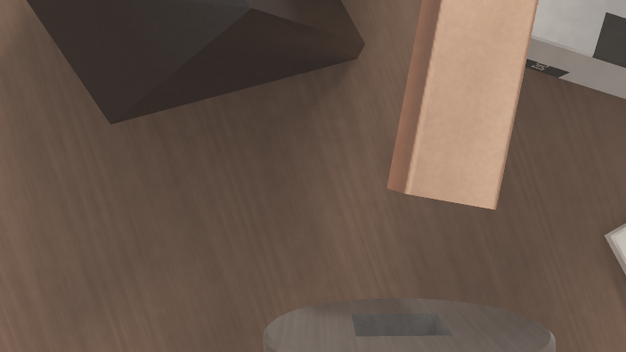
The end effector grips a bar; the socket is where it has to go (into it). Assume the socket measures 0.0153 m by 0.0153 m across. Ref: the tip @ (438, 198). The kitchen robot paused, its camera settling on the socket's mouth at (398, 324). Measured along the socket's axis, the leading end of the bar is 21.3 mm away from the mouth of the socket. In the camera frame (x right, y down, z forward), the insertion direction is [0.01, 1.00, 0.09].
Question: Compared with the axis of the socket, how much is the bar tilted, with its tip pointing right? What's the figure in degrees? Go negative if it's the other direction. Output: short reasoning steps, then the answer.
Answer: Tip at (438, 198)
30 mm back along its center line: (474, 15)
If it were straight, that would be at (439, 12)
The difference has a component of 35.3 px right
At about 6.33 px/mm, that's 35.3 / 6.33 = 5.6 mm
Its rear end leans asin(5.6 / 30) = 11° that way, so its tip points left
Answer: -11
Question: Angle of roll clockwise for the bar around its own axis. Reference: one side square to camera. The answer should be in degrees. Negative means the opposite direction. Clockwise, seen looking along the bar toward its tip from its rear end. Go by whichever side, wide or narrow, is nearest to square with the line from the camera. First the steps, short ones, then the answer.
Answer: Across its tip, its midline runs from (394, 190) to (481, 206)
Square to the camera, that would run from (393, 190) to (484, 206)
So it's rolled about 16° counterclockwise
Answer: -16
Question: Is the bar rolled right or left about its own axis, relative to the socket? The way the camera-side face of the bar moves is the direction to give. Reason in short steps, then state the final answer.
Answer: Across its tip, its midline runs from (394, 190) to (481, 206)
Matched to the socket, that would run from (393, 190) to (483, 206)
So it's rolled about 6° right
Answer: Right
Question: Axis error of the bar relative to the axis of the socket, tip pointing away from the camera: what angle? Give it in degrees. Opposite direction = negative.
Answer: -2
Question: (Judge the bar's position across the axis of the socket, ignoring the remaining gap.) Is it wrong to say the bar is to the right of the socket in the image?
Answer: No
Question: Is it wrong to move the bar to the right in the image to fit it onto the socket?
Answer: Yes
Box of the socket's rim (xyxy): [351, 313, 452, 336]
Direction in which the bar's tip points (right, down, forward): [-0.18, 0.98, 0.09]
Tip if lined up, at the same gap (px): (398, 198)
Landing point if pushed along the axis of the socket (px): (437, 324)
